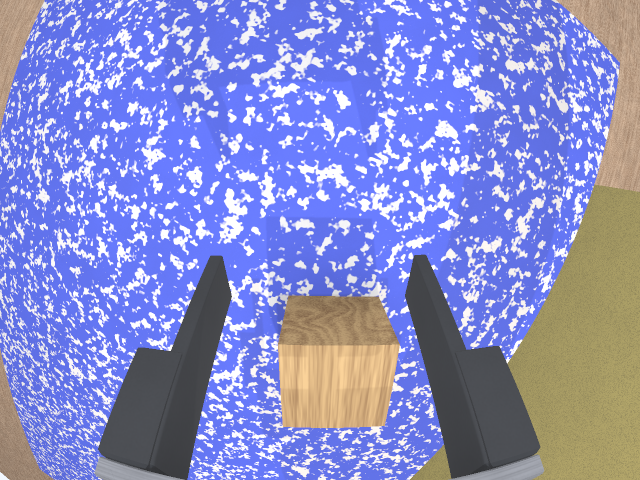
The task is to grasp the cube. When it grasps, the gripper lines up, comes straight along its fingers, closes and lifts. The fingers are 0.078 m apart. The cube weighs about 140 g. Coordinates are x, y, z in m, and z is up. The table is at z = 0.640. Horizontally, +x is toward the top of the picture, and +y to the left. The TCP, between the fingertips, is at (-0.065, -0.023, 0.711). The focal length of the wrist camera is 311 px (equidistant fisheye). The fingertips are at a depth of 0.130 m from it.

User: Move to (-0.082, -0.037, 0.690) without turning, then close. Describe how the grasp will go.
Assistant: The fingers miss it, and close on air.

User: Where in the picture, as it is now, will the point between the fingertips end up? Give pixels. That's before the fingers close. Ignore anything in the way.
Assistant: (345, 292)

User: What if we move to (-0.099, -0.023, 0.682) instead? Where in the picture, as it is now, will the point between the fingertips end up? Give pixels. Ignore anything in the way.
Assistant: (318, 315)

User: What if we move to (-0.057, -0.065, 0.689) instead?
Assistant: (403, 243)
